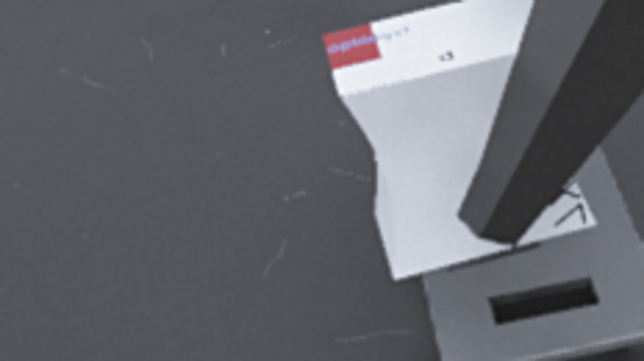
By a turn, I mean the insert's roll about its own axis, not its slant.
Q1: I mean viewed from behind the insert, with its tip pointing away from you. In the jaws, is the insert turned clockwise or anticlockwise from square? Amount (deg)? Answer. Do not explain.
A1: Clockwise, 11.4 deg
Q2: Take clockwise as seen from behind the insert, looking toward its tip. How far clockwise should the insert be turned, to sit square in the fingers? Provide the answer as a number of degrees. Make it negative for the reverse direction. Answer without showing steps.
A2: -11.4
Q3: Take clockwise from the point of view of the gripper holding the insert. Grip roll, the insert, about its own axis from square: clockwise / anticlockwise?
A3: Clockwise
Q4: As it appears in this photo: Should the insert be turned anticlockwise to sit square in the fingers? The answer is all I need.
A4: Yes
